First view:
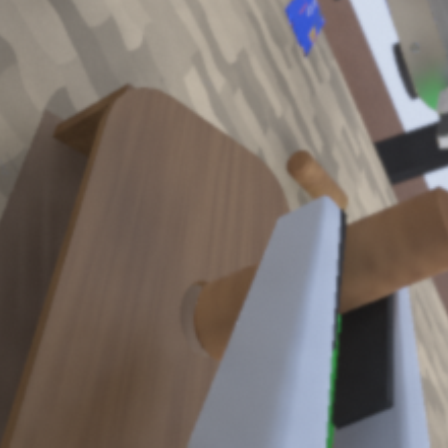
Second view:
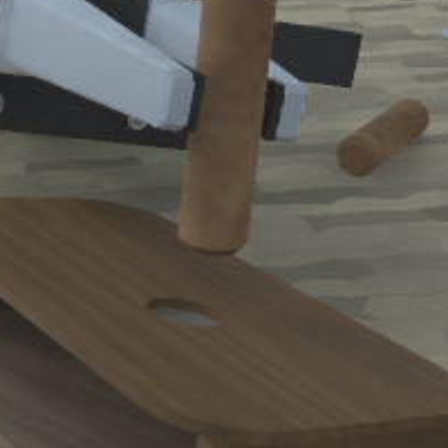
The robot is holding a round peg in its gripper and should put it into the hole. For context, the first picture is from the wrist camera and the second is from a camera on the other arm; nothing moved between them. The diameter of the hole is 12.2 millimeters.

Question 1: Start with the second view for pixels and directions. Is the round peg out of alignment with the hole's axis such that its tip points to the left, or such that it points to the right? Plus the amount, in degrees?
4.4° right

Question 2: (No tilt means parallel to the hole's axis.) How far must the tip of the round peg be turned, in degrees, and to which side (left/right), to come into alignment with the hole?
4.4 degrees, left

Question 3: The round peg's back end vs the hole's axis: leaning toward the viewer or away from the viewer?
toward

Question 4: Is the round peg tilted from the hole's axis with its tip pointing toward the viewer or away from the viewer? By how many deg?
5.2° away

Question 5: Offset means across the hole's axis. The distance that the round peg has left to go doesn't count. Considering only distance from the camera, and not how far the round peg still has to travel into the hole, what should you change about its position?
Move it closer to the camera

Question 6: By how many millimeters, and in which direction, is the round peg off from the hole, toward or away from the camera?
9.6 mm away from the camera

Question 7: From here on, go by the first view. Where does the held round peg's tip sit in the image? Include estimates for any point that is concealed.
[209, 323]

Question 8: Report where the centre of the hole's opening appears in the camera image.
[205, 317]

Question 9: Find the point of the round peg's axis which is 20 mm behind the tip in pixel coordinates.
[321, 277]

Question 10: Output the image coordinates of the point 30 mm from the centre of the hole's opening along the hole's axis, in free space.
[346, 250]

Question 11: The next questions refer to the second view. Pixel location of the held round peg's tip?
[211, 246]

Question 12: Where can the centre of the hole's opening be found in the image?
[184, 311]

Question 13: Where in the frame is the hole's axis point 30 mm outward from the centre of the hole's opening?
[220, 125]

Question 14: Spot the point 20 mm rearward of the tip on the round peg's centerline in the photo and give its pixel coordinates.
[225, 128]

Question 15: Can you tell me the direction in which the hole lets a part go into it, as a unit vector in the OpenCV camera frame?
[-0.16, 0.96, 0.21]

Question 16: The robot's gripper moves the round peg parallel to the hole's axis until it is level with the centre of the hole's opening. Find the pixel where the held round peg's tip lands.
[202, 296]

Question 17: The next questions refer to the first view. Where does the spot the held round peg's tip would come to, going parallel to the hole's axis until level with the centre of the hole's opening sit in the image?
[167, 342]
